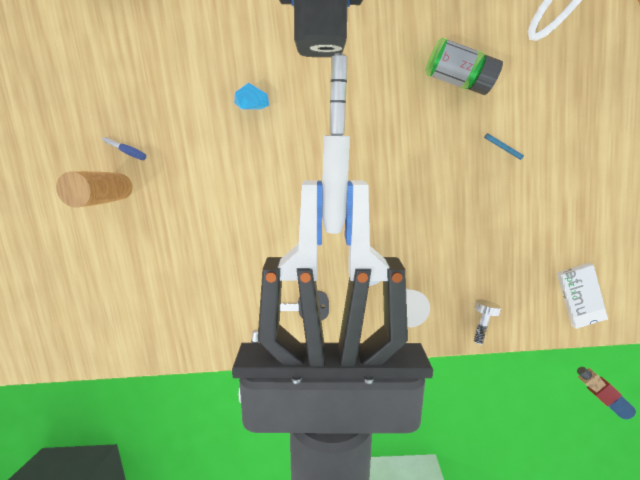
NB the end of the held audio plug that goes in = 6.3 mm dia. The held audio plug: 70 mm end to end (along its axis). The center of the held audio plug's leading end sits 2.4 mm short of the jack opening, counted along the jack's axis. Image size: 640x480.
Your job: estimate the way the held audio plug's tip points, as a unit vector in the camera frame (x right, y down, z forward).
[0.02, -0.95, -0.30]
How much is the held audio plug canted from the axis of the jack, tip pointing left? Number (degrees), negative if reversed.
-1
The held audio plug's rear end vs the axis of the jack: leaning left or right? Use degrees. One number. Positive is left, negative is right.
1
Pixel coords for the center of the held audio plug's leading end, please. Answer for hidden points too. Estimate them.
[339, 54]
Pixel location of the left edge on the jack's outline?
[317, 48]
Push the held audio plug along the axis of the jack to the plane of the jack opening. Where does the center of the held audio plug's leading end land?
[339, 47]
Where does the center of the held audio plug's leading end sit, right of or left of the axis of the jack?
right
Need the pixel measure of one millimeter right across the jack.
2.6
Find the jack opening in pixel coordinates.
[326, 48]
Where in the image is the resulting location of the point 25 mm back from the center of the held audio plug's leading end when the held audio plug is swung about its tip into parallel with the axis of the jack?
[337, 123]
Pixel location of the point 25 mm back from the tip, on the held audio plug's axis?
[337, 123]
